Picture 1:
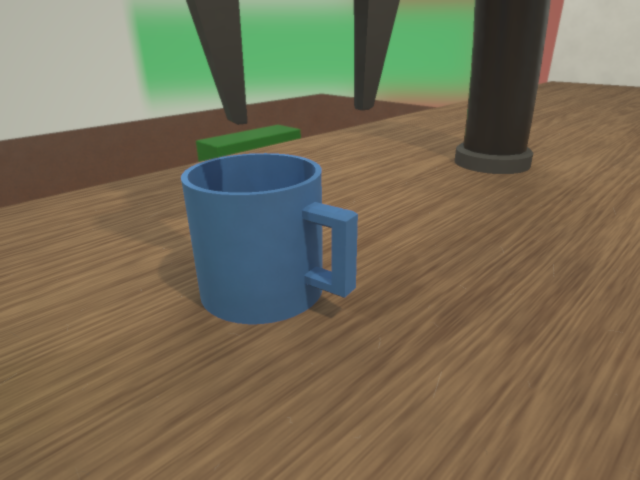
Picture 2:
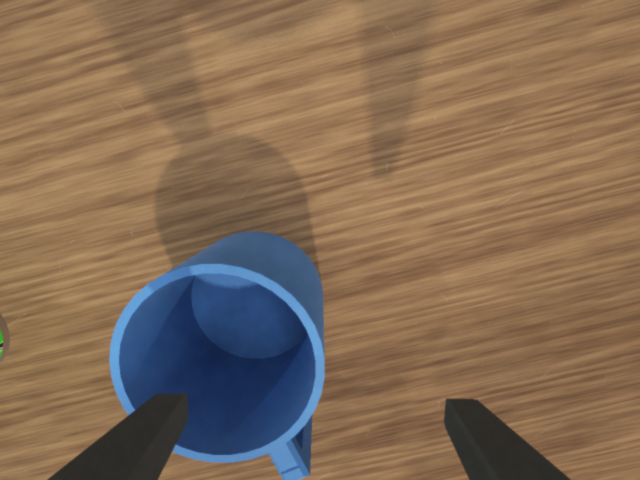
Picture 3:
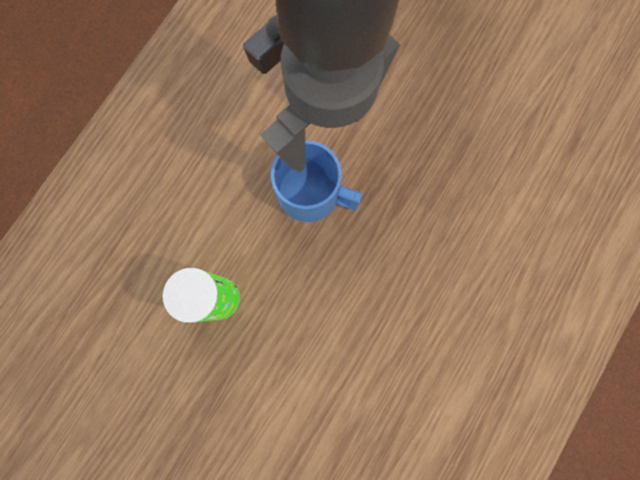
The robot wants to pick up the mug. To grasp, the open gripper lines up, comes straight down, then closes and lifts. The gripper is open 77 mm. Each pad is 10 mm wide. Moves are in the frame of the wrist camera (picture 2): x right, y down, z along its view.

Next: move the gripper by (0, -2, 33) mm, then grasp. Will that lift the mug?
Yes.
